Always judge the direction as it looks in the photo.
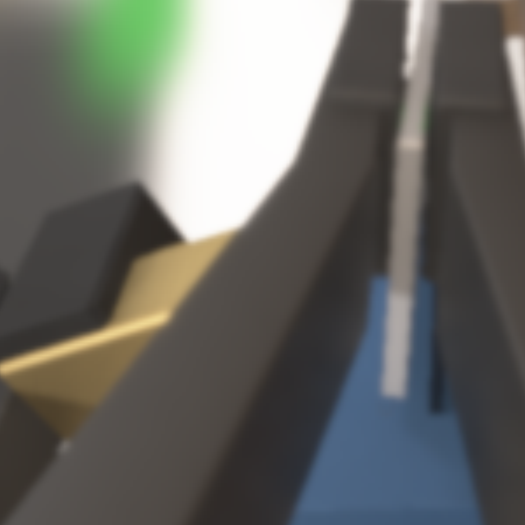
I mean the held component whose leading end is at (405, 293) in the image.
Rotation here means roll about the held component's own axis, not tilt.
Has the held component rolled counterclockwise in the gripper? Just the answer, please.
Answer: no
